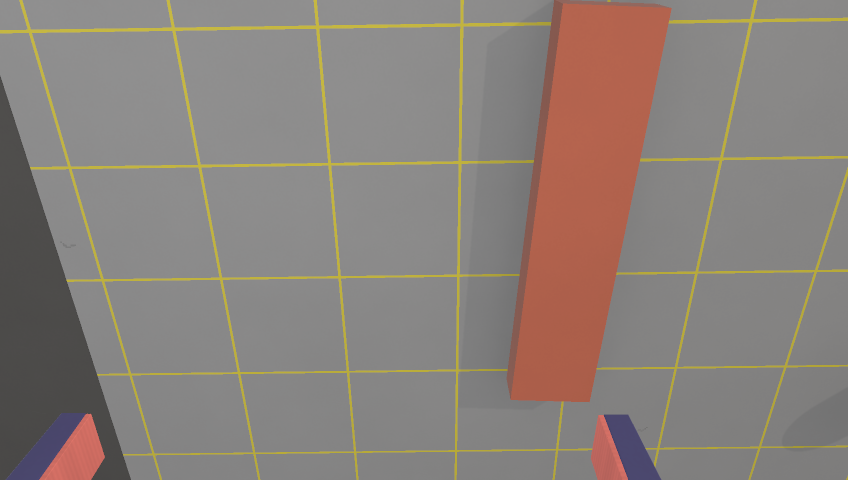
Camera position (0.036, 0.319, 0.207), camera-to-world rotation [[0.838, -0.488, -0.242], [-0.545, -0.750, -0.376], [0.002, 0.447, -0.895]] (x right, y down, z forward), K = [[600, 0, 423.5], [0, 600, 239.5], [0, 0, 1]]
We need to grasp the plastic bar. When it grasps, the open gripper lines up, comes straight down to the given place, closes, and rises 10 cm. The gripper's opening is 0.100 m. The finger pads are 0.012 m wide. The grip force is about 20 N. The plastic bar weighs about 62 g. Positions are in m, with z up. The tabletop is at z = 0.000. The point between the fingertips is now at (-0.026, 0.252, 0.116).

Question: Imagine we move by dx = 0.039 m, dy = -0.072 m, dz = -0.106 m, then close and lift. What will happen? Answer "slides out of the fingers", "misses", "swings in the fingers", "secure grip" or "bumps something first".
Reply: secure grip

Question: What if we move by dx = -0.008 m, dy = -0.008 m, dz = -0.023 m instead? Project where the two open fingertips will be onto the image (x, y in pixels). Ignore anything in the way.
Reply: (145, 401) and (555, 402)

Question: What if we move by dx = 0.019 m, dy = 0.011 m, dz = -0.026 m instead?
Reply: (179, 285) and (621, 286)

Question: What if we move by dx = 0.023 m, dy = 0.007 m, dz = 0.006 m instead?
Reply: (142, 382) and (698, 383)

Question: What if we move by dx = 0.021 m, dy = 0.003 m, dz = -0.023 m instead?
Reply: (205, 311) and (646, 312)

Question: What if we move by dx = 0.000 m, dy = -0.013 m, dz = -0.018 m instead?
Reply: (175, 413) and (598, 414)
